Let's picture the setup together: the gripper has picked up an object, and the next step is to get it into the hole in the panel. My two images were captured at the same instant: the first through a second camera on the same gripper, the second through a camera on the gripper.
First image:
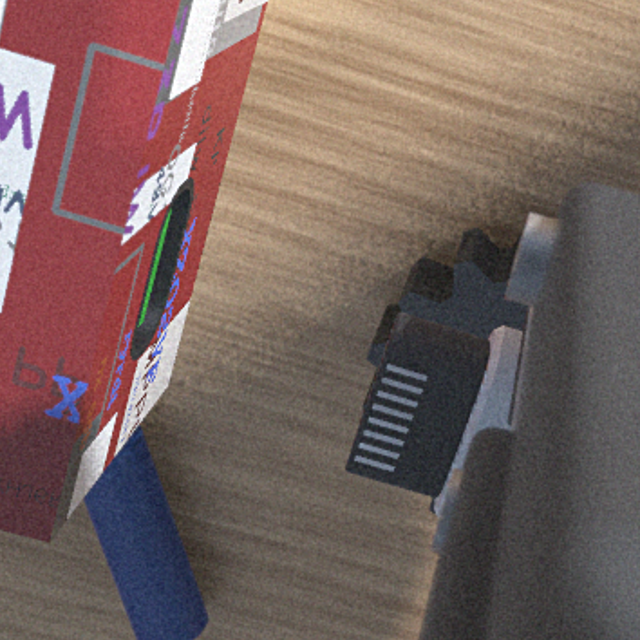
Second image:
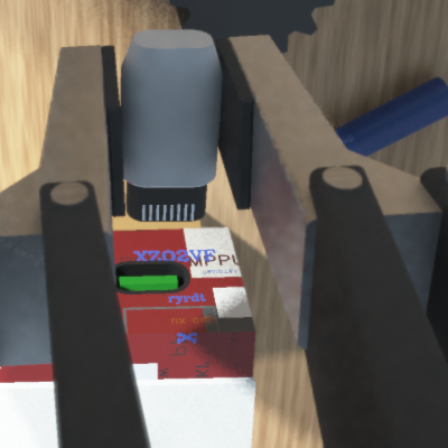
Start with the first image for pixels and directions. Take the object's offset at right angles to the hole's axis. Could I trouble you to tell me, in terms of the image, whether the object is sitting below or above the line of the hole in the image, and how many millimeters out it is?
Below, 5.2 mm

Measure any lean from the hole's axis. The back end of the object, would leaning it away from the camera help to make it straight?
No

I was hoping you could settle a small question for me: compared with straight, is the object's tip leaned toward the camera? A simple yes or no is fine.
Yes

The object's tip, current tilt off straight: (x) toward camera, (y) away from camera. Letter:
x

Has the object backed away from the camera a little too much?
No

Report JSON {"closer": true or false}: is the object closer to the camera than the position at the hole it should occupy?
{"closer": true}

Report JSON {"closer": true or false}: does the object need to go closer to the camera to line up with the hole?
{"closer": false}
